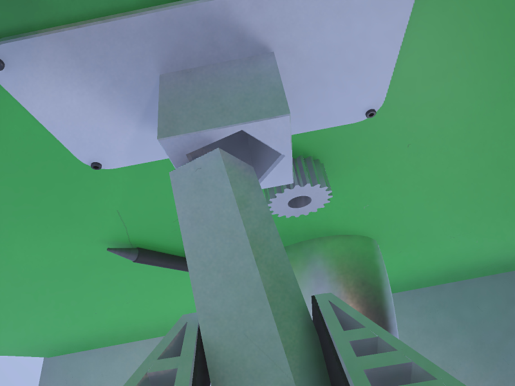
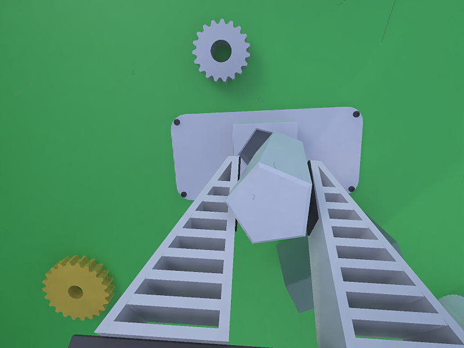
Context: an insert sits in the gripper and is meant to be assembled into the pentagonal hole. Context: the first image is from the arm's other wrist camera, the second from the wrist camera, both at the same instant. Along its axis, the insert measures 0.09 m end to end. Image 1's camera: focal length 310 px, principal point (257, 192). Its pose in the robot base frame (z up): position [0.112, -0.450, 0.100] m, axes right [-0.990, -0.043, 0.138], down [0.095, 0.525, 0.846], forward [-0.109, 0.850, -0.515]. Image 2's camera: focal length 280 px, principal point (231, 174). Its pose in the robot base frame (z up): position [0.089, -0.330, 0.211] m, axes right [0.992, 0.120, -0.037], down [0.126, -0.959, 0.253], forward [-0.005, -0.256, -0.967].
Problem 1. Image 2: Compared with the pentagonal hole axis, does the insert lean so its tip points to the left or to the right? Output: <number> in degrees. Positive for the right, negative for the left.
10
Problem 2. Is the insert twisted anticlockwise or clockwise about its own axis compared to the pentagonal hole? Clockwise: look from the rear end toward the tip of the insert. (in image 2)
clockwise
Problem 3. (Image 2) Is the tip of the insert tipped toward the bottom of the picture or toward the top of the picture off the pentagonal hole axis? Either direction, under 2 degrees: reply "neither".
neither
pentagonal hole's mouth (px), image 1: (235, 165)
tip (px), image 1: (210, 175)
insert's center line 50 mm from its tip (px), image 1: (251, 319)
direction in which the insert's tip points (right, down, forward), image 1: [-0.30, -0.80, 0.52]
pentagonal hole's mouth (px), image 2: (265, 154)
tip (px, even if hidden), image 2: (280, 154)
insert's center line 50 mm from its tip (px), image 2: (276, 175)
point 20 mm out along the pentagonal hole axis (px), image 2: (268, 160)
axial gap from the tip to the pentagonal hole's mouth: 2 mm
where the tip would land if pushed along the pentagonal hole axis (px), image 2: (279, 153)
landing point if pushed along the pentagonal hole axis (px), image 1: (210, 170)
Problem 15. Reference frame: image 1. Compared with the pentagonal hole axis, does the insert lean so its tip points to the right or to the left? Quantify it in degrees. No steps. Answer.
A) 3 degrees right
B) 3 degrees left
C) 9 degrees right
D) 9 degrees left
D
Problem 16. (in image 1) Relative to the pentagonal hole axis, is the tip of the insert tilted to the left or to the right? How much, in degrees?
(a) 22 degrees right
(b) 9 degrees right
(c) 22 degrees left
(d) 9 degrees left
d
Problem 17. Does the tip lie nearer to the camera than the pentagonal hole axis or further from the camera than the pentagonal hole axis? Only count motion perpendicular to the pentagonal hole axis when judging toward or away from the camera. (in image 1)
further
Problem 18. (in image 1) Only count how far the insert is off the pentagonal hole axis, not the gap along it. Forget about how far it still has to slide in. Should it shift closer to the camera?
Yes
